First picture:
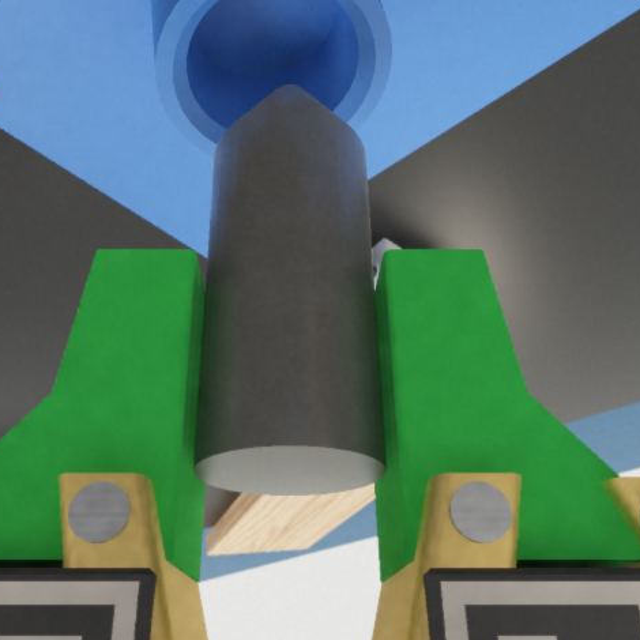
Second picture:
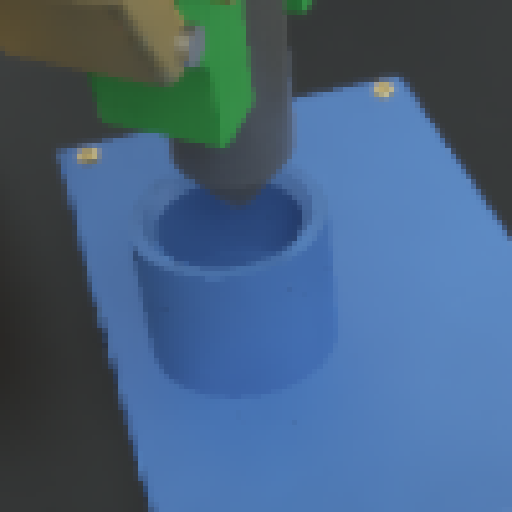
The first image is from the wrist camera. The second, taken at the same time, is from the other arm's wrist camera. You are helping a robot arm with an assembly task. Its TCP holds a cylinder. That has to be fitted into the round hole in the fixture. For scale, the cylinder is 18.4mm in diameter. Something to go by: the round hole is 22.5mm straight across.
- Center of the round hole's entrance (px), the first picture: (275, 76)
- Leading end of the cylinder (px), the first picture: (290, 99)
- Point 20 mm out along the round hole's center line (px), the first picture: (299, 190)
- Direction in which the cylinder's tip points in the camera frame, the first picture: [0.00, -0.91, 0.42]
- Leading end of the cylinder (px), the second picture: (239, 195)
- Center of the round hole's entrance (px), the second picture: (227, 213)
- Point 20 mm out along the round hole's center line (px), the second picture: (212, 101)
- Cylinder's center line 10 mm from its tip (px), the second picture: (232, 148)
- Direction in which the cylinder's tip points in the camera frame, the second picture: [0.03, 0.72, 0.70]
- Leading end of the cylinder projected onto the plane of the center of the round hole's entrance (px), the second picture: (240, 209)
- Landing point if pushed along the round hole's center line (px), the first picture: (287, 86)
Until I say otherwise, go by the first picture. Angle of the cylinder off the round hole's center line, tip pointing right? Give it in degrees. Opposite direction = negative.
9
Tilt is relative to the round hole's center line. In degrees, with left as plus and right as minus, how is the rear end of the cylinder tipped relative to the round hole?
+9°
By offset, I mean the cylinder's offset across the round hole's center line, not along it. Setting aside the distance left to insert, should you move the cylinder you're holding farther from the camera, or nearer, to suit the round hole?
Nearer
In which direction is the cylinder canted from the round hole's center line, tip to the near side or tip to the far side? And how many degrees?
Near side, 3°
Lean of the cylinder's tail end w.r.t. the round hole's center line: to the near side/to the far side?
Far side
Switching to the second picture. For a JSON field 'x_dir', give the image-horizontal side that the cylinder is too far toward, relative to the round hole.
right
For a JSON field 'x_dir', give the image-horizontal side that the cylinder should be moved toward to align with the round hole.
left
